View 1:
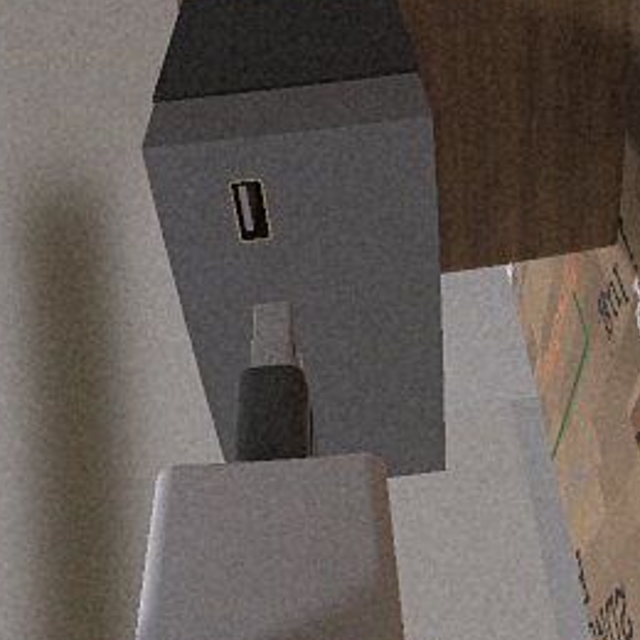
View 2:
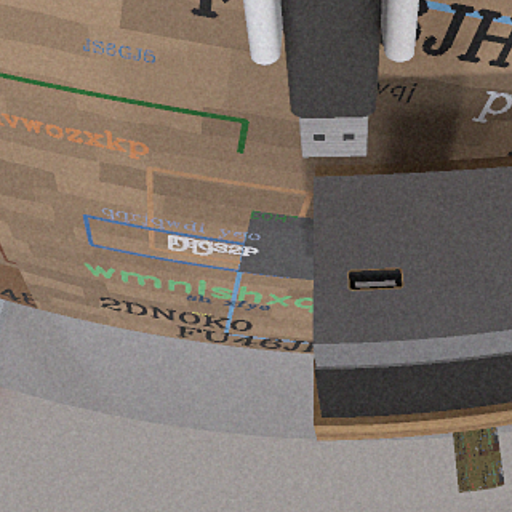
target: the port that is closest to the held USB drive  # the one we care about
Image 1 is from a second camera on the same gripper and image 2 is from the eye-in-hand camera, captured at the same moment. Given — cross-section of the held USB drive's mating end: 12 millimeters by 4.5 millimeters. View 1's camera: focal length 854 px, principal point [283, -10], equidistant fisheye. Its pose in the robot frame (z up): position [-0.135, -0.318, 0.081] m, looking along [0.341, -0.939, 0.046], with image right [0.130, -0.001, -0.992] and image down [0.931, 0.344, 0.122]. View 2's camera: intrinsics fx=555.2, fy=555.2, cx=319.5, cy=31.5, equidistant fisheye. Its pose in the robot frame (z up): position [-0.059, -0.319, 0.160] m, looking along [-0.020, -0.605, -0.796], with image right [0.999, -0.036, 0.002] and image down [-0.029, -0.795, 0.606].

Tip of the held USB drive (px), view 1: [278, 335]
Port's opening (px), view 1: [250, 211]
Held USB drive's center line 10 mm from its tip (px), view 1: [278, 392]
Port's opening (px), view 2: [375, 279]
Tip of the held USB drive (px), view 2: [334, 148]
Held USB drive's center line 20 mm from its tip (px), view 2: [332, 68]
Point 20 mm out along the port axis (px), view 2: [379, 236]
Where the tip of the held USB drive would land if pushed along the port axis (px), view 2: [337, 258]
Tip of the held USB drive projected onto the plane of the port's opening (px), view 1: [279, 164]
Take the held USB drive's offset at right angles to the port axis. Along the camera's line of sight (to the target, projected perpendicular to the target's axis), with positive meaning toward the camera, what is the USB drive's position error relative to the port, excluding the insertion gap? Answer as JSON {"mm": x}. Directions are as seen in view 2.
{"mm": -6}
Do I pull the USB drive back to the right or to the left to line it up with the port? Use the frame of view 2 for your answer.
right
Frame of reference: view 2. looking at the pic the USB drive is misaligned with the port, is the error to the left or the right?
to the left
